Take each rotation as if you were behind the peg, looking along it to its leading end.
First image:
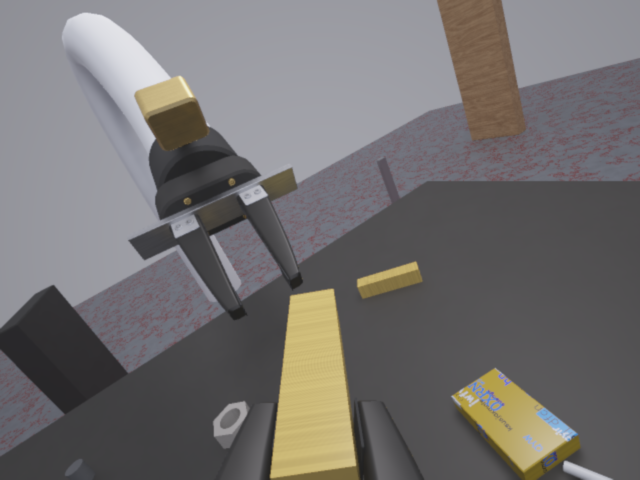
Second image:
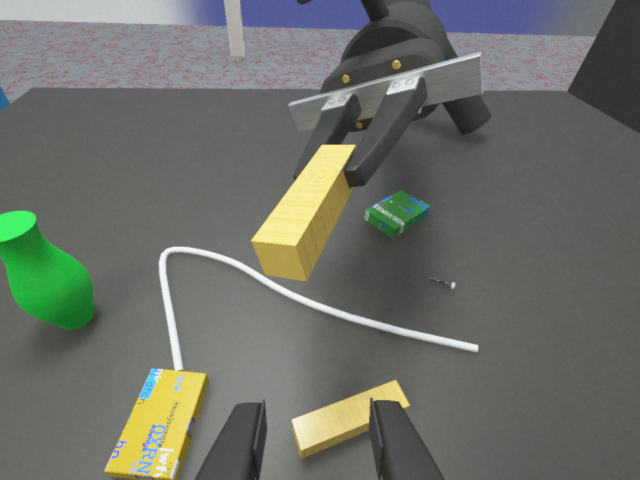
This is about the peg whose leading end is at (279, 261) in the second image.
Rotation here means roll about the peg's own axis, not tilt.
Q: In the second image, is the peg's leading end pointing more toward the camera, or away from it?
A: toward

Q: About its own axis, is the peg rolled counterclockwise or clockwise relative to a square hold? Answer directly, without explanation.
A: counterclockwise

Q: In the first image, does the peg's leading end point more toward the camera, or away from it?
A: away

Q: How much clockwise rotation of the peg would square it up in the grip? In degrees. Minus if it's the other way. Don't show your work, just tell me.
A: +9.4
